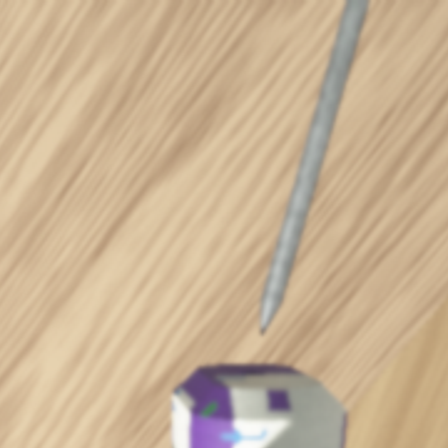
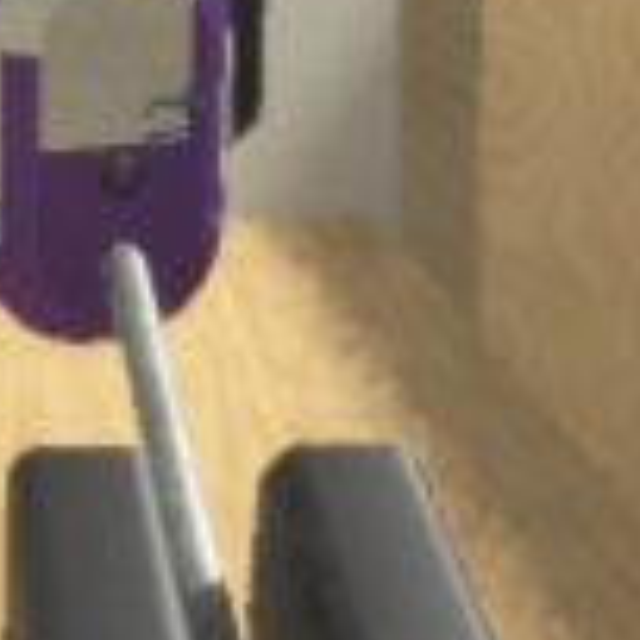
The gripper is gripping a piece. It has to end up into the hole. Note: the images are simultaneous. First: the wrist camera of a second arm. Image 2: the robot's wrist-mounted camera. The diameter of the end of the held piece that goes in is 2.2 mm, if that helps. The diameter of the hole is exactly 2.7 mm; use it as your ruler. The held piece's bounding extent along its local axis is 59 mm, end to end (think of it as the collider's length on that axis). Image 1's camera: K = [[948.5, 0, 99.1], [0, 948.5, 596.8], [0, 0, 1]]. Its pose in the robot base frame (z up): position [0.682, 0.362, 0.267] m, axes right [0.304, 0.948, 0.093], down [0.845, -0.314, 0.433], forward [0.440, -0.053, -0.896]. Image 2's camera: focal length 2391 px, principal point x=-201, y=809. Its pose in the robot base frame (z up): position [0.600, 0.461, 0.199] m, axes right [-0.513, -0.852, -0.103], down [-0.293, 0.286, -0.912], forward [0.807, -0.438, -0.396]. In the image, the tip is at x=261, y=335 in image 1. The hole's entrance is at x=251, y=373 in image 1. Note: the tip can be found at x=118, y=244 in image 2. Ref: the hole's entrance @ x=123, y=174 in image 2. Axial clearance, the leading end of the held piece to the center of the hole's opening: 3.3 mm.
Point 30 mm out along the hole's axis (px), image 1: x=265, y=15
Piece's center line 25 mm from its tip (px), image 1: x=340, y=63
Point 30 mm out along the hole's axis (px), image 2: x=364, y=321
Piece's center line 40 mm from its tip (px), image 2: x=202, y=596
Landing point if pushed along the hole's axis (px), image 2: x=97, y=230
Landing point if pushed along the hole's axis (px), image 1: x=260, y=368

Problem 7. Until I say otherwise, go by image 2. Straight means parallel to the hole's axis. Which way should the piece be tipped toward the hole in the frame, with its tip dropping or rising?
dropping

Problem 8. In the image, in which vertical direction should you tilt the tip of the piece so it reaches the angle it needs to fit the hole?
Down

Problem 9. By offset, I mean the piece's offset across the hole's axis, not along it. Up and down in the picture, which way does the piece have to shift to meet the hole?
Up

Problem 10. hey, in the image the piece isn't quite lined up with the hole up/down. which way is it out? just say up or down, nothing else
down

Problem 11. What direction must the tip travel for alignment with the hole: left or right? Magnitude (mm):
Right, 1.3 mm

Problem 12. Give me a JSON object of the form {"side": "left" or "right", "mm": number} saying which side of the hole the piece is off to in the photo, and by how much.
{"side": "left", "mm": 1.3}

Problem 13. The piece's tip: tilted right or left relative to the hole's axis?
Right

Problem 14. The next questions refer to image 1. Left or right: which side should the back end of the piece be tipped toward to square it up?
Left

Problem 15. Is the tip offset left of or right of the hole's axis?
Right

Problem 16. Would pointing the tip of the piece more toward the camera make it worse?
Yes
